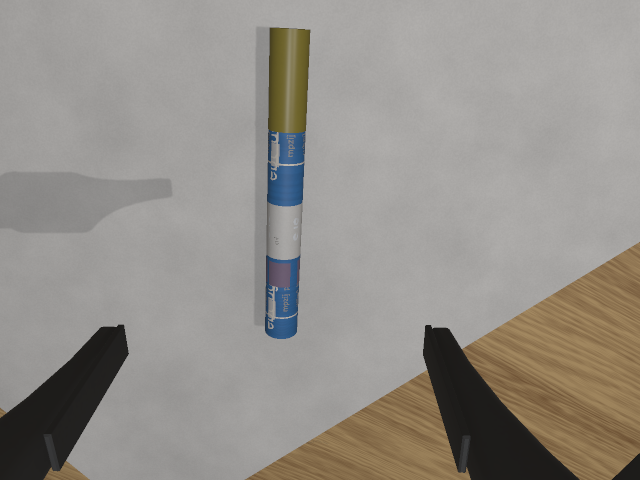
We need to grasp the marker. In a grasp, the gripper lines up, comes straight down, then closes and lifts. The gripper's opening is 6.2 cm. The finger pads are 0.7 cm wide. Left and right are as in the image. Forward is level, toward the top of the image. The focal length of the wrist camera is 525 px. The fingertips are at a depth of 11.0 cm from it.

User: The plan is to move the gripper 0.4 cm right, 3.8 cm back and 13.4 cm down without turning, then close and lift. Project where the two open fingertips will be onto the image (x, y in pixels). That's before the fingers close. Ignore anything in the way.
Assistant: (245, 250) and (376, 250)

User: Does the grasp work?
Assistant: Yes

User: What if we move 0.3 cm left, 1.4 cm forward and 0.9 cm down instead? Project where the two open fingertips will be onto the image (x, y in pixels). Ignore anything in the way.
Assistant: (117, 260) and (405, 261)

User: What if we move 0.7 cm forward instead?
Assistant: (122, 311) and (426, 311)

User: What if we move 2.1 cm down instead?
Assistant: (156, 291) and (408, 292)

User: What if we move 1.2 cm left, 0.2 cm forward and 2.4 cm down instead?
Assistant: (109, 278) and (357, 278)

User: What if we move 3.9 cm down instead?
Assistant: (175, 260) and (398, 260)

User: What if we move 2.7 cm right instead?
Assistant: (257, 339) and (555, 340)
